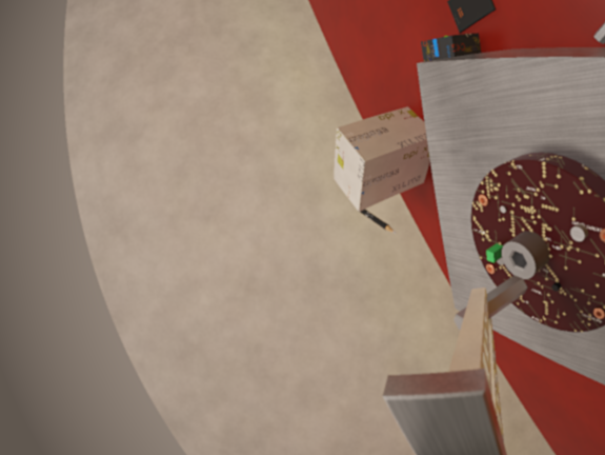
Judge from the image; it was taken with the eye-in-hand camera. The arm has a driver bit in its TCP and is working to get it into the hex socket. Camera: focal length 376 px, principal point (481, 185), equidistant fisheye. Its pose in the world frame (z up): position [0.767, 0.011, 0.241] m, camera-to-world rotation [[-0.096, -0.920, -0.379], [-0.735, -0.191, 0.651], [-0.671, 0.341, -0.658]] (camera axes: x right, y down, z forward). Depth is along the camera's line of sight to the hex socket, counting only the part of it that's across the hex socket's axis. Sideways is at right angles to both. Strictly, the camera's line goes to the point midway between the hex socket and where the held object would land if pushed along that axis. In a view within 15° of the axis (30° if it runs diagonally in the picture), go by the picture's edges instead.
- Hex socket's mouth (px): (518, 260)
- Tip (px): (520, 283)
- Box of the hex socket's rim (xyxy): [510, 252, 525, 269]
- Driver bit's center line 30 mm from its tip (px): (470, 318)
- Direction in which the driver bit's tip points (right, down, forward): [0.73, -0.32, 0.61]
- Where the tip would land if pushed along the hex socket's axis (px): (538, 268)
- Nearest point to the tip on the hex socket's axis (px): (499, 275)
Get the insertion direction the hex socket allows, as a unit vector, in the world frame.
[0.00, 0.00, -1.00]
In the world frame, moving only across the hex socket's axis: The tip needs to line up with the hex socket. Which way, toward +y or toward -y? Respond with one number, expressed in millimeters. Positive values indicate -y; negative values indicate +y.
-12
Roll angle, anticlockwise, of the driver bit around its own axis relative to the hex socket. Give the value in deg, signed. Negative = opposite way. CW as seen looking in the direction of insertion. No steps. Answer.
5.1
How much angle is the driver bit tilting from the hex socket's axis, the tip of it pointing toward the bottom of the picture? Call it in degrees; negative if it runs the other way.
3.5
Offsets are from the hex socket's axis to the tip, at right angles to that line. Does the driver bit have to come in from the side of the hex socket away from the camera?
No
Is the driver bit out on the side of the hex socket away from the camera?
No
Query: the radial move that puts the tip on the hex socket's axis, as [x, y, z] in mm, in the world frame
[-0.2, 12.3, 0.0]
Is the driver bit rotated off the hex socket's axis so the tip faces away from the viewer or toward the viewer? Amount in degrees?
Toward, 2.9°
